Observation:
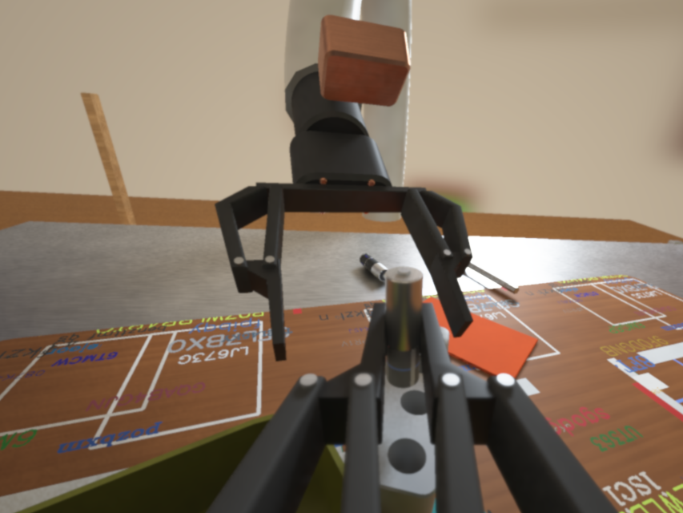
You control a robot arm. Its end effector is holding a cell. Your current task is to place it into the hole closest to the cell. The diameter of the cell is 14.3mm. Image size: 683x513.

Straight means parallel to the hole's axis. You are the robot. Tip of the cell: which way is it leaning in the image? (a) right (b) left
a

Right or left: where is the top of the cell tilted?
left

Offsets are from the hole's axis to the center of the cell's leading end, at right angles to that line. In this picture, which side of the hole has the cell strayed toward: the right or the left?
It has strayed toward the left.

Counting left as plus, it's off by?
7.5 mm

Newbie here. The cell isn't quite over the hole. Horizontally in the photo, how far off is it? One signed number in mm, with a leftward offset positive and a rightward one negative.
+7.5 mm
